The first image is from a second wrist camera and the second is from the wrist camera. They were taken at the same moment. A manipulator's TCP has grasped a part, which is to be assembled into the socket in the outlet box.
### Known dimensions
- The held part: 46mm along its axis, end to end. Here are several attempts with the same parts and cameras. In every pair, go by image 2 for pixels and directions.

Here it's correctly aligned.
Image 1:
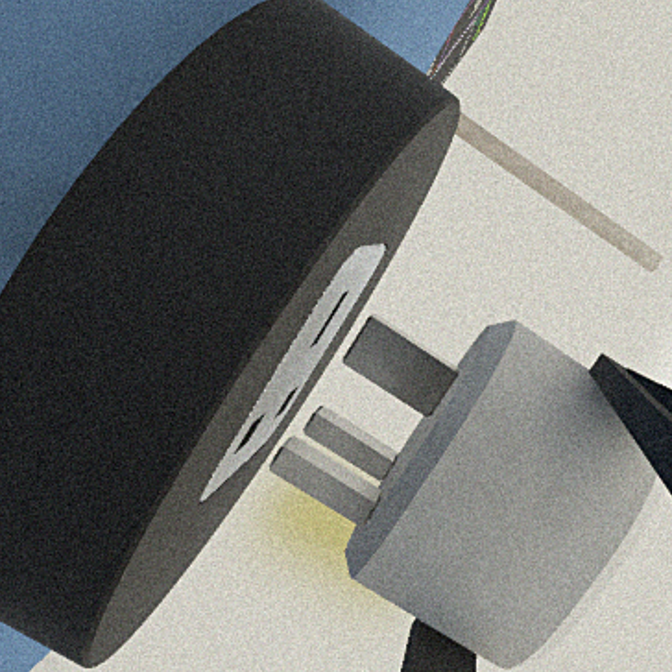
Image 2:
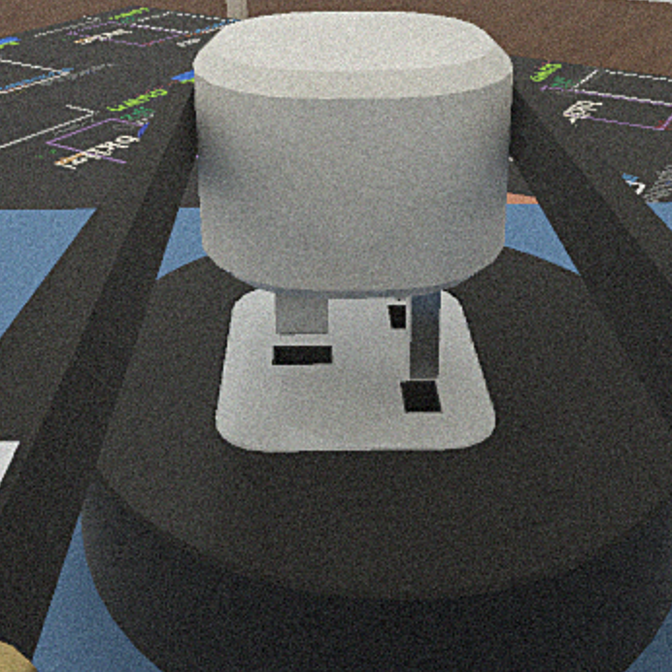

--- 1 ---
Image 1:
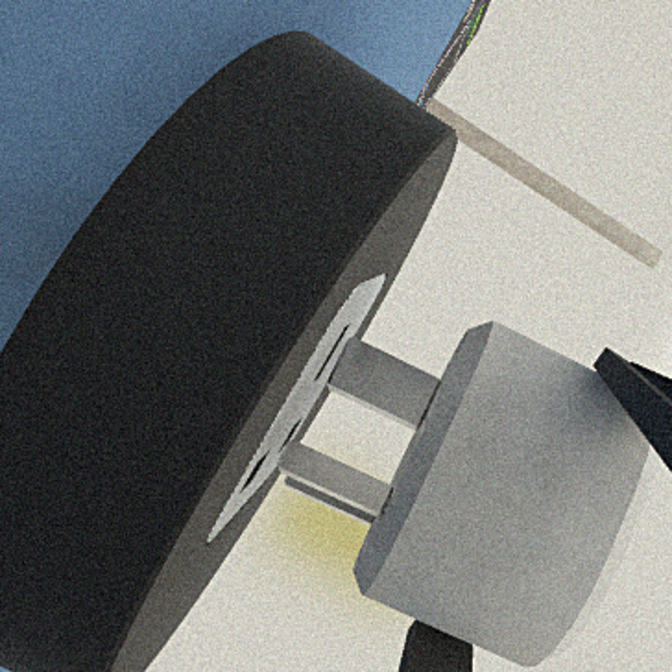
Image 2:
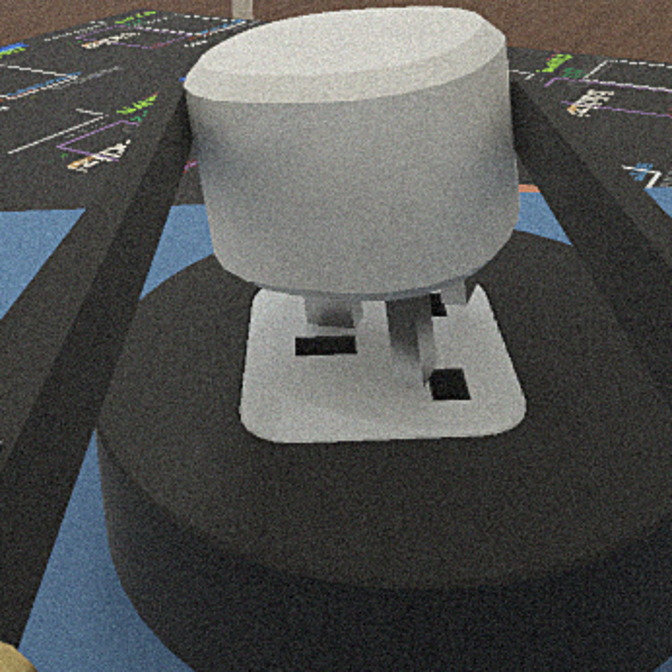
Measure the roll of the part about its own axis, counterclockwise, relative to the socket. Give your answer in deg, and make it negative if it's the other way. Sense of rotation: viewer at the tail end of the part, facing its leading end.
-25

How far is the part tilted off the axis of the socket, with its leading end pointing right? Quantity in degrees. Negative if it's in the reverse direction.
6

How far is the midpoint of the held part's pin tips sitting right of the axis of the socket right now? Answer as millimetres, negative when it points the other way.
1

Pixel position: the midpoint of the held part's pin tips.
(380,327)

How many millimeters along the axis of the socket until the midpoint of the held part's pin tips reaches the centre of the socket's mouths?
2 mm

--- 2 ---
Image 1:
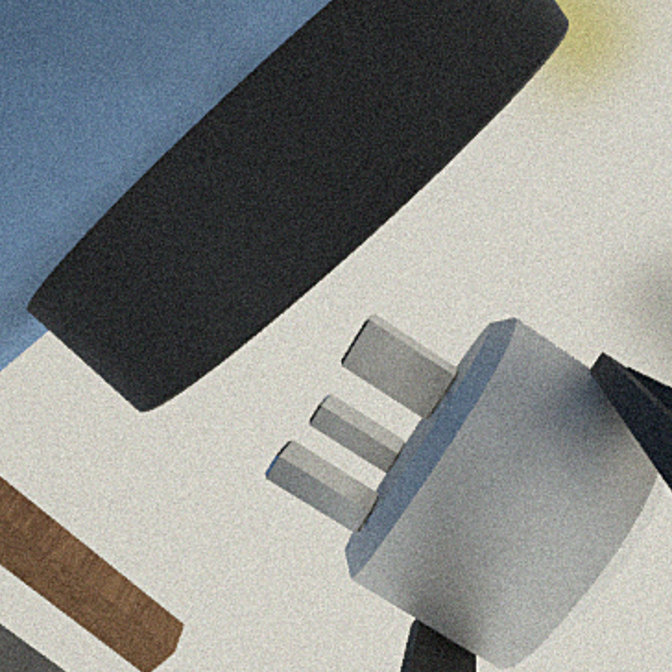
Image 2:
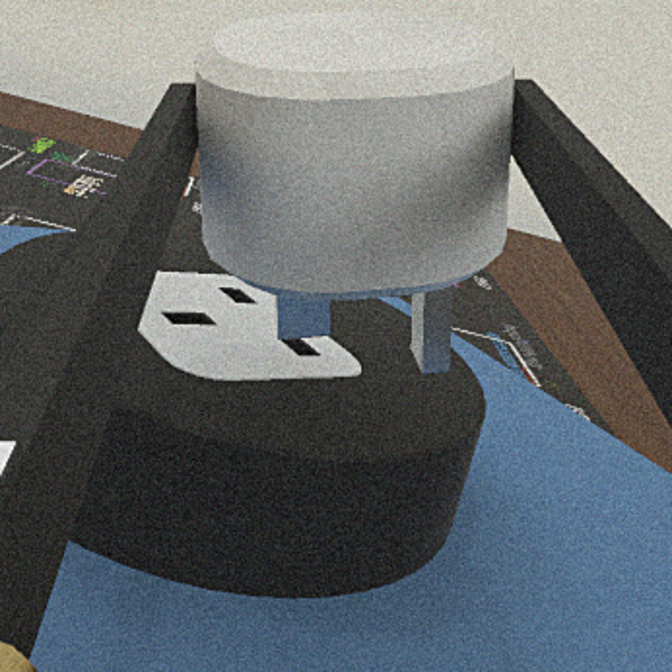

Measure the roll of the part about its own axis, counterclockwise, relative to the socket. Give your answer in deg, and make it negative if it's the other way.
-26

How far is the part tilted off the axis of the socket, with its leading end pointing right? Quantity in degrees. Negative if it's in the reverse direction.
15

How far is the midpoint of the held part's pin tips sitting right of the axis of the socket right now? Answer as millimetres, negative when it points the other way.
21

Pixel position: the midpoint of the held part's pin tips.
(350,328)

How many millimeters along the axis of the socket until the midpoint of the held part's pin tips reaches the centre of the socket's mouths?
13 mm

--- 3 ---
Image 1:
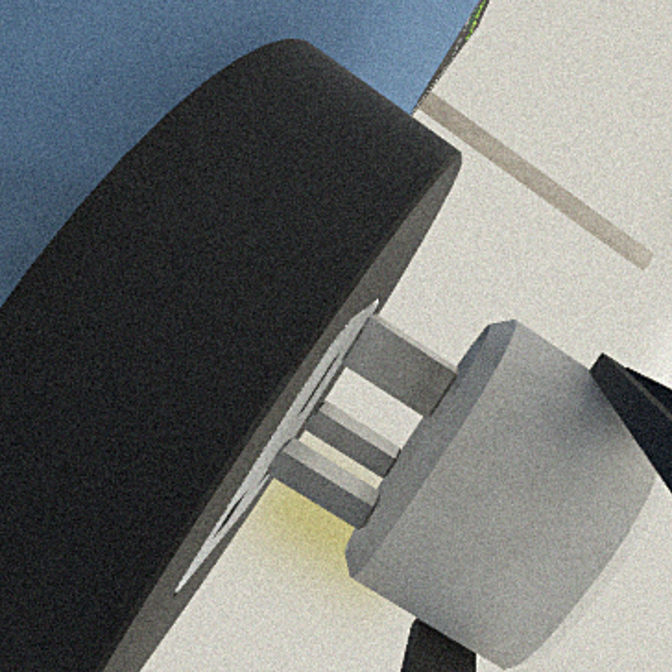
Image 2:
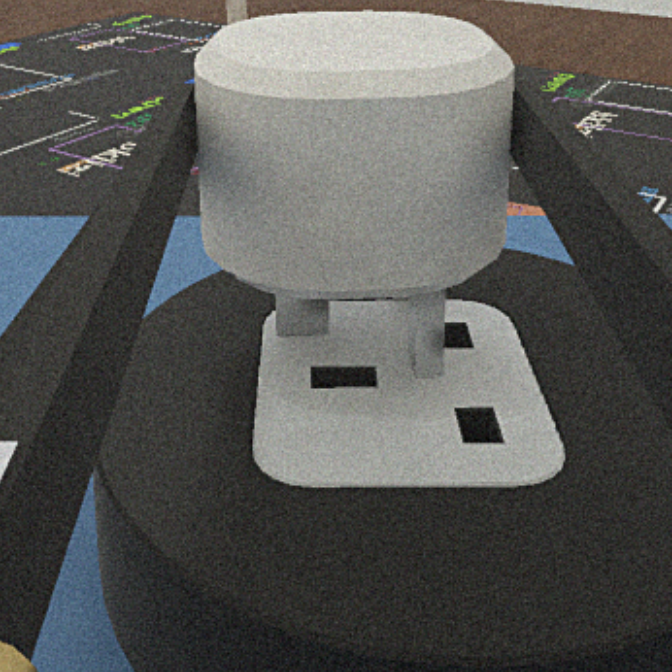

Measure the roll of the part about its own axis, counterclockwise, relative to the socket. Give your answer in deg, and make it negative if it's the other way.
3

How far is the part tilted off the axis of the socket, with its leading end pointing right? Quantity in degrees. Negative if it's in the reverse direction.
0

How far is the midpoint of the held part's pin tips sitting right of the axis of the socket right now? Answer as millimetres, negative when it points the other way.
-7

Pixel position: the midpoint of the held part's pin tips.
(351,328)

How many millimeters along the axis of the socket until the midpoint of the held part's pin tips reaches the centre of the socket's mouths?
0 mm

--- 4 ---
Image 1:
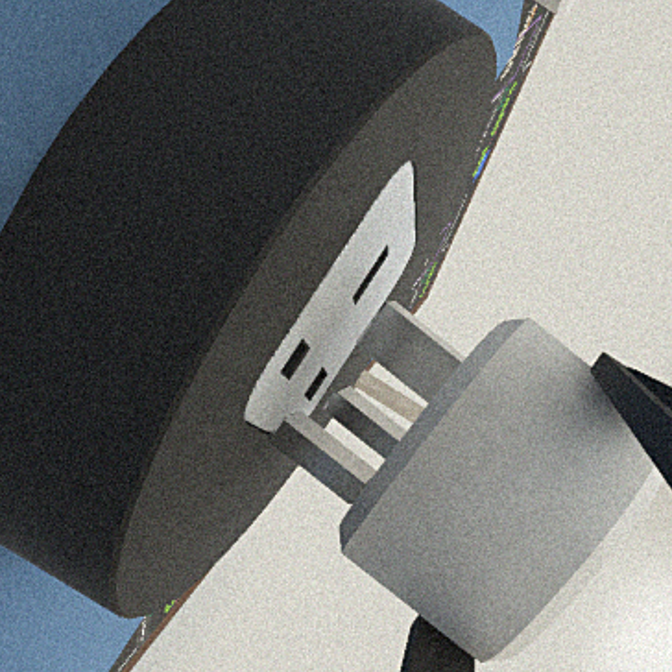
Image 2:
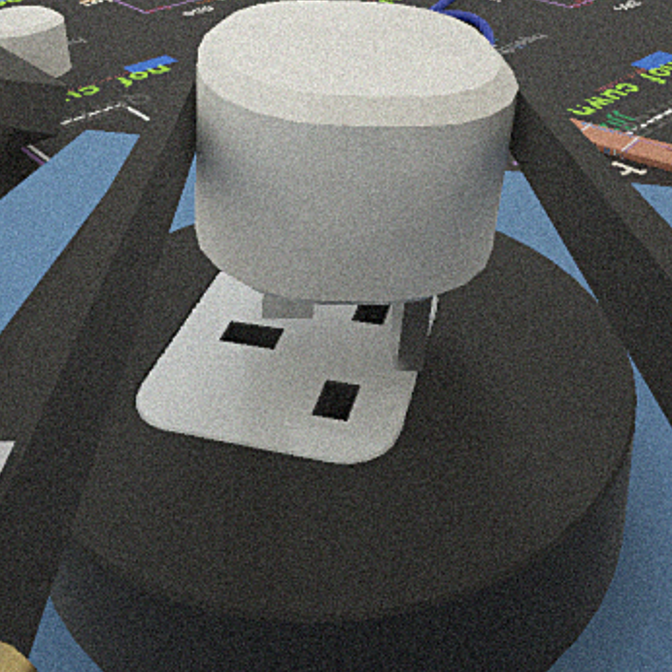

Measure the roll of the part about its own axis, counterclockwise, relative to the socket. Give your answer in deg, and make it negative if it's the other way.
22

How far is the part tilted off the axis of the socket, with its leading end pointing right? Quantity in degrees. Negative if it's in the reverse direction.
-6

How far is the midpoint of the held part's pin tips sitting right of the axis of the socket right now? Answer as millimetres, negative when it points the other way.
6

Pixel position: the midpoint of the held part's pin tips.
(333,312)

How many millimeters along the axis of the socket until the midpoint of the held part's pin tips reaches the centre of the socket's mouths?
3 mm

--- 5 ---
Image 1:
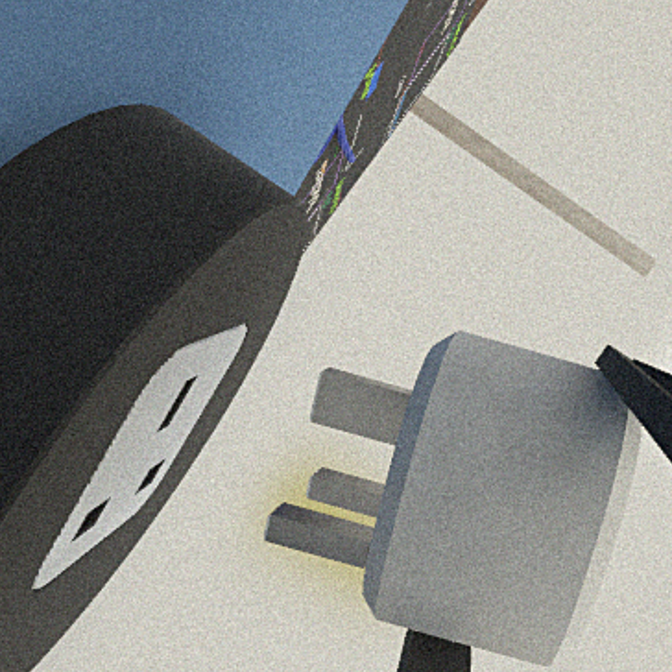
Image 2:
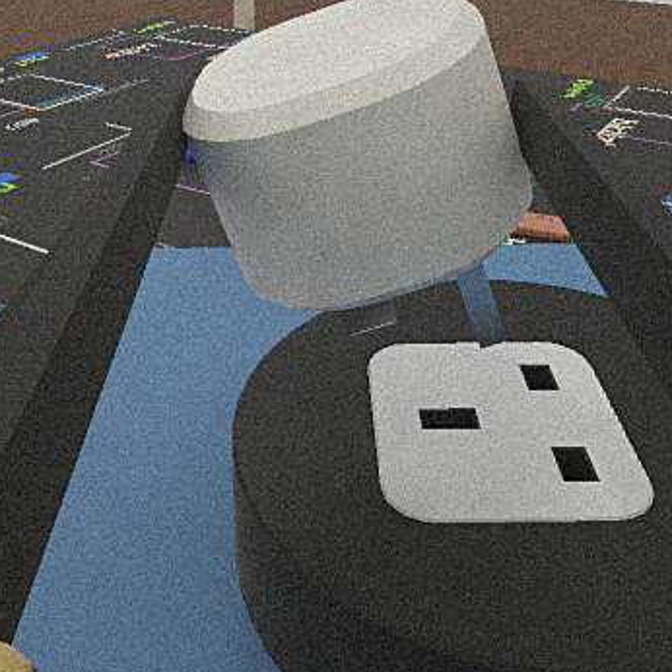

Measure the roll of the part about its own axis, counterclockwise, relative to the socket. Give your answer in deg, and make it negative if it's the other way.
0

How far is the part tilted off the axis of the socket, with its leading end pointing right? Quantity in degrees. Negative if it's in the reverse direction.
17

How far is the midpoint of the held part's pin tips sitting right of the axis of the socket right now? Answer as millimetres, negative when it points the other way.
-13

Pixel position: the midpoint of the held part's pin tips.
(417,309)

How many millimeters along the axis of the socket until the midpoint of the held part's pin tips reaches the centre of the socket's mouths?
19 mm
